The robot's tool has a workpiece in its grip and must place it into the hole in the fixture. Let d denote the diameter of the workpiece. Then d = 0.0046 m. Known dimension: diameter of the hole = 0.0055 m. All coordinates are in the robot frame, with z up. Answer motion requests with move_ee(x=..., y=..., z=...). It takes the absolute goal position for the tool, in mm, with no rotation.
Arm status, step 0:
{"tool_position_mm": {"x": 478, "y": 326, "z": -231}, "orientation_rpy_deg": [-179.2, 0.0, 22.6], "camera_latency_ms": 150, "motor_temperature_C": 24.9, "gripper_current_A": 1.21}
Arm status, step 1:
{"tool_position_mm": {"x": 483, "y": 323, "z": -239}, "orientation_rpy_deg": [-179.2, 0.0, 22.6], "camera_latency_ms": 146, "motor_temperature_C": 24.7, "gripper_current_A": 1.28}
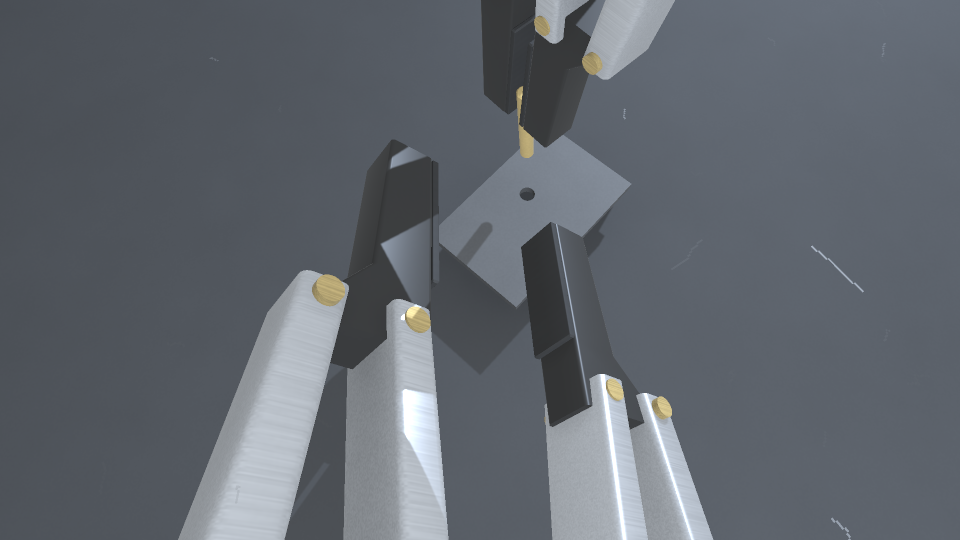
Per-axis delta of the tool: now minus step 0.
{"x": 5, "y": -3, "z": -8}
